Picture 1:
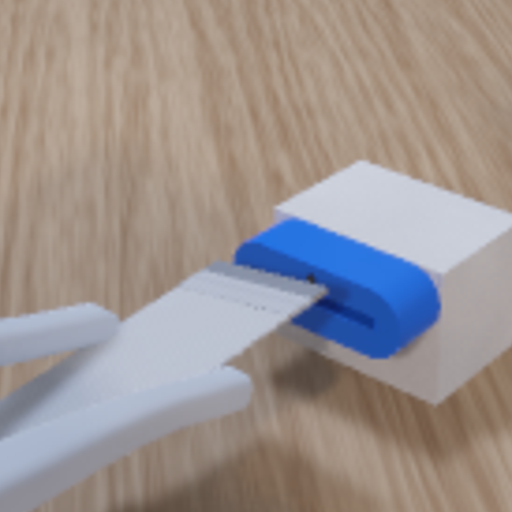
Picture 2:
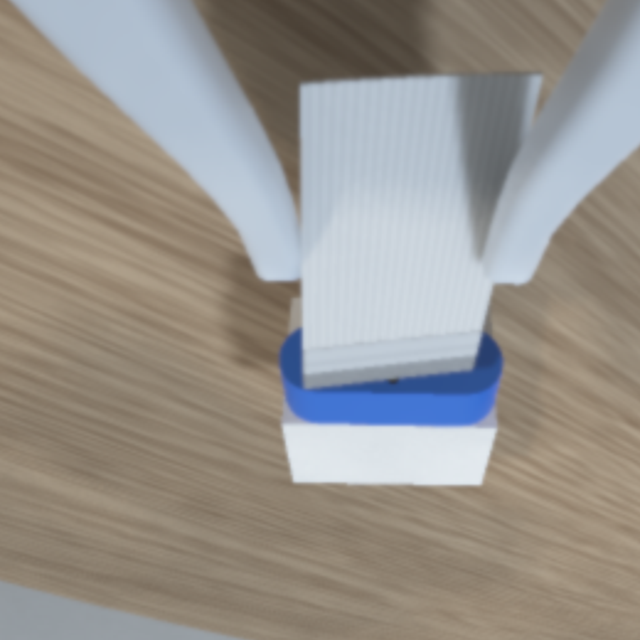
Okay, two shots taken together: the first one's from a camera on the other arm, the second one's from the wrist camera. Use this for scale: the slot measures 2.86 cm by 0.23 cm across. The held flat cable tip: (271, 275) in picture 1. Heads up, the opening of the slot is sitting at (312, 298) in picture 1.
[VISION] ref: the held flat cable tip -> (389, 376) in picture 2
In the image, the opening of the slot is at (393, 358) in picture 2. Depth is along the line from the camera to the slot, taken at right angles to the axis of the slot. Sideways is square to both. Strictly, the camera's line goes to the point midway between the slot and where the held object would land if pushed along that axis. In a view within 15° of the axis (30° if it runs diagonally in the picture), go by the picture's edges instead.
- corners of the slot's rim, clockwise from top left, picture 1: (253, 268), (373, 319), (373, 330), (253, 279)
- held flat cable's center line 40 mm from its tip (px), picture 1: (97, 392)
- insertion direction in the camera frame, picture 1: [0.59, -0.30, 0.75]
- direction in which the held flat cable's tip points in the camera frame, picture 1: [0.63, -0.37, 0.68]
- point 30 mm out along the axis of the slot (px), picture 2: (397, 255)
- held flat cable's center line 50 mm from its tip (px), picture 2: (418, 128)
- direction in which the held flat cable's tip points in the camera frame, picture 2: [-0.07, 0.51, 0.86]
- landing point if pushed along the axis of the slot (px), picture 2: (387, 412)
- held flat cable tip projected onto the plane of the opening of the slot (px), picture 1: (316, 248)

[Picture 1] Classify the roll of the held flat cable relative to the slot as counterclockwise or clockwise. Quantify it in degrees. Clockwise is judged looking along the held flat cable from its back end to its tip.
counterclockwise, 11.1°

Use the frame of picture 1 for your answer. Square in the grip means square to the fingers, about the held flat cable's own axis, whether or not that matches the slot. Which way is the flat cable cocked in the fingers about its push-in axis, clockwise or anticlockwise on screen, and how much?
anticlockwise, 11.4°

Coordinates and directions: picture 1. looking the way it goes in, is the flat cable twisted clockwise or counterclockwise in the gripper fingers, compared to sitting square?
counterclockwise

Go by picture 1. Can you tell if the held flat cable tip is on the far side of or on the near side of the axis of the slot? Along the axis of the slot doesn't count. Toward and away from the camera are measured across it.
near side

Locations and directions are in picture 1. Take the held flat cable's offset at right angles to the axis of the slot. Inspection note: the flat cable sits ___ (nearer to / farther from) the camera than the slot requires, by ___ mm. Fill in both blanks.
Nearer to, 7.9 mm

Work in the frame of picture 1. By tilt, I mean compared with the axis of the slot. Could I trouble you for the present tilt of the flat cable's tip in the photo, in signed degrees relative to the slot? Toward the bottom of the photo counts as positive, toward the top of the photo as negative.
-2.2°

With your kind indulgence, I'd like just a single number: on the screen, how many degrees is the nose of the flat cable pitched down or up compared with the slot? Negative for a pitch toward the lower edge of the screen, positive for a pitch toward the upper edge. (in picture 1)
+2.2°

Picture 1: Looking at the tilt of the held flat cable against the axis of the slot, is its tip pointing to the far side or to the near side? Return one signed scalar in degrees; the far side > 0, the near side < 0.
-5.9

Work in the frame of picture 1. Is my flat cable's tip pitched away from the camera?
No.

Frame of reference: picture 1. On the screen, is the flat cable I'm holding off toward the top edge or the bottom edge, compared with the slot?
top

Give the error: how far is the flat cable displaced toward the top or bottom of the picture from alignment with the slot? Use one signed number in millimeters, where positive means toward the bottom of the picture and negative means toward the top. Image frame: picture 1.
-7.4 mm
